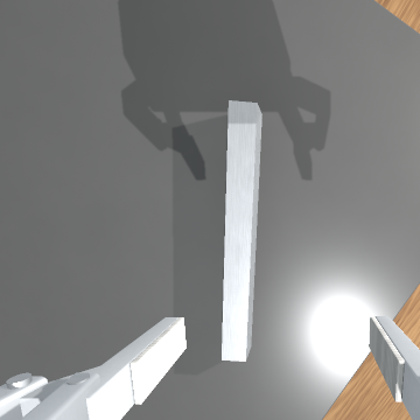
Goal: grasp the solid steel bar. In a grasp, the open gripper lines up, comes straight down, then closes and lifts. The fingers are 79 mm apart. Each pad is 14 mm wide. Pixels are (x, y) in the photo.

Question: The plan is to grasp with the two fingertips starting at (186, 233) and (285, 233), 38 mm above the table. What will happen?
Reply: The fingers miss it, and close on air.
